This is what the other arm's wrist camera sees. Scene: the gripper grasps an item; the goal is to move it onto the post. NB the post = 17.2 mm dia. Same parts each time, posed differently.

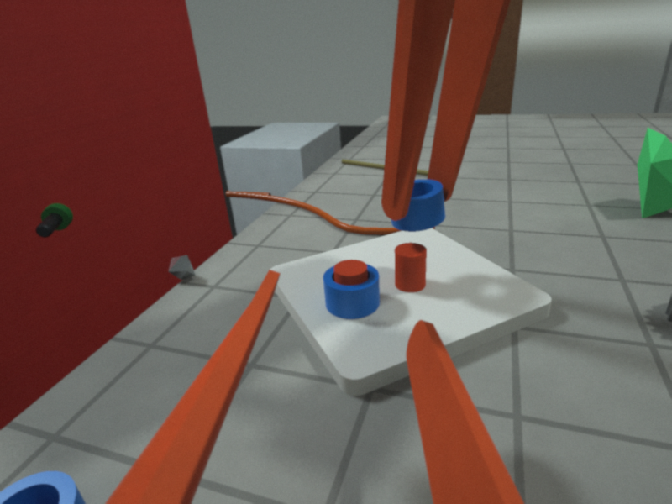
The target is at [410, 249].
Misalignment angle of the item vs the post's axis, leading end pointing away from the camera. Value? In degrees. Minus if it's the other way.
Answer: 3

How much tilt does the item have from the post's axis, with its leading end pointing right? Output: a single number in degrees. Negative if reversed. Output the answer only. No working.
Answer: 8

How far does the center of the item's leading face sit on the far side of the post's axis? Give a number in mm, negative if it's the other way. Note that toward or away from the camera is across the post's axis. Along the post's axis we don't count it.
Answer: 9.1

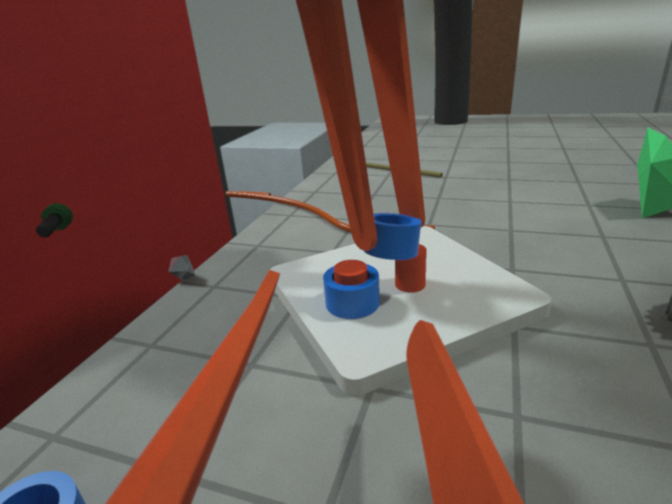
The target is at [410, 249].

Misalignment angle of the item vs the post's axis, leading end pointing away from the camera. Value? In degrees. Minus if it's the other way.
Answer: -10

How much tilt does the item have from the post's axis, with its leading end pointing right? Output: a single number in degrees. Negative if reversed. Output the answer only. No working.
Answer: -5

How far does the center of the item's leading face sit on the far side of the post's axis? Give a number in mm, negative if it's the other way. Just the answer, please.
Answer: -7.9

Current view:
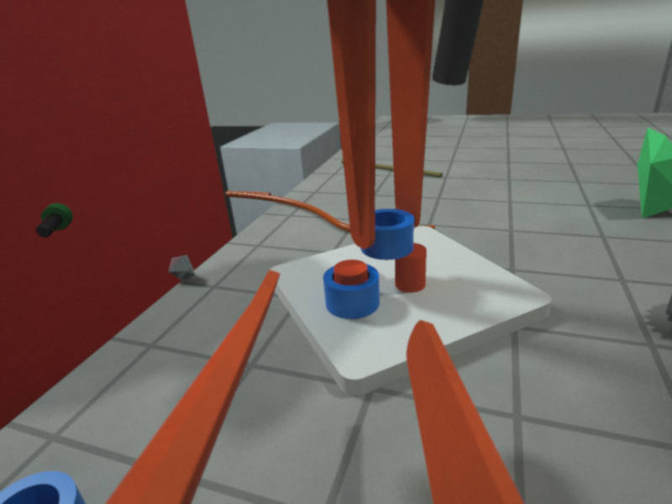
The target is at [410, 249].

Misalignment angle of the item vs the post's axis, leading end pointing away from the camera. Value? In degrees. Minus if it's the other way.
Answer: 0

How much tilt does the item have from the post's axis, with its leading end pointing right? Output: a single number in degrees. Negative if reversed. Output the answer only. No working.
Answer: 0

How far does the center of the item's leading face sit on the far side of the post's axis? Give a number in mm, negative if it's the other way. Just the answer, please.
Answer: 1.9

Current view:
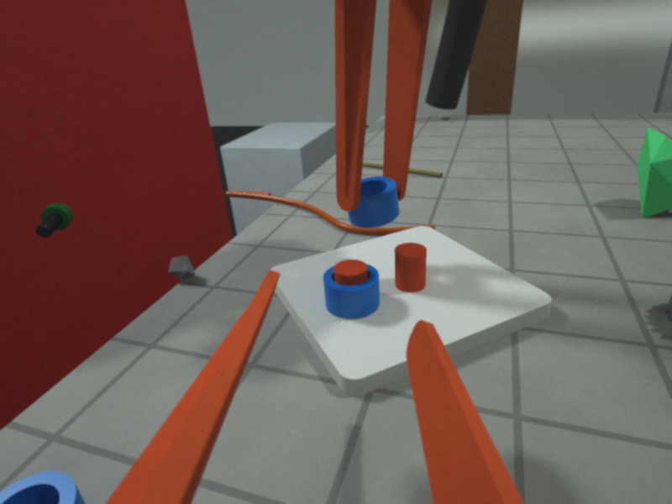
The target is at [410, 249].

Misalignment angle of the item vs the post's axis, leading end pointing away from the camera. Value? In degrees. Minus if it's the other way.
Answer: 7

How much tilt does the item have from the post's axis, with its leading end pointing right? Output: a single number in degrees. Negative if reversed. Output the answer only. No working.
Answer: 7

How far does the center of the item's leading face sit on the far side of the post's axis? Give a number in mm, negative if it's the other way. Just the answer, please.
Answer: 19.4

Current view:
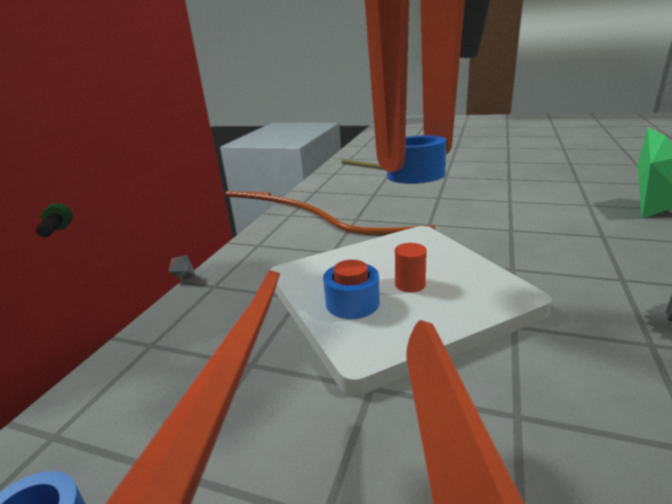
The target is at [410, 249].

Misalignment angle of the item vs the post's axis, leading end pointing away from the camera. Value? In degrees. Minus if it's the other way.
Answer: -2

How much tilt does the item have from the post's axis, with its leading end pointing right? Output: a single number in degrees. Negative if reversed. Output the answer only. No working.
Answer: 2

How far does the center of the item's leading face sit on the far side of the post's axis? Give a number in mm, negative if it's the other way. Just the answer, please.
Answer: 2.5

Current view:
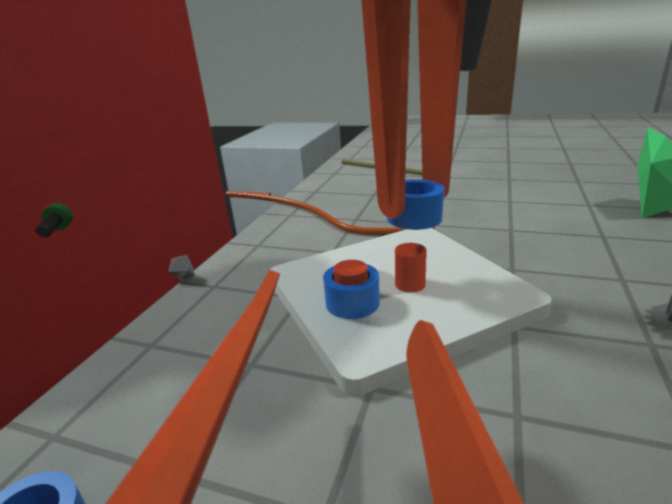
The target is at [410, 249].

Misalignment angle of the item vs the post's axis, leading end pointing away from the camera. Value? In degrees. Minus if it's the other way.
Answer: 0

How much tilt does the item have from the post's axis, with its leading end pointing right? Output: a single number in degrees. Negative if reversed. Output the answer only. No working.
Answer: -1

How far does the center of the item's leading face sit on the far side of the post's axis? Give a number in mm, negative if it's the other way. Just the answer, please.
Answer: 3.8

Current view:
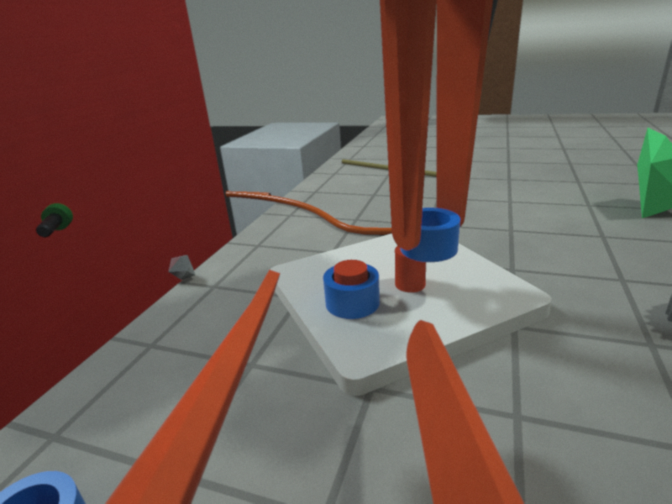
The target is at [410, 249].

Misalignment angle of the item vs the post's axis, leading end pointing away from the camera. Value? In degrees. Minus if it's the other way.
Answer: 0

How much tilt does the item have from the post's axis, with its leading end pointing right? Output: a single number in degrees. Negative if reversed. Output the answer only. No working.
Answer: 0

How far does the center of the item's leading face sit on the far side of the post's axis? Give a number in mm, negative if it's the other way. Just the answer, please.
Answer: -8.5
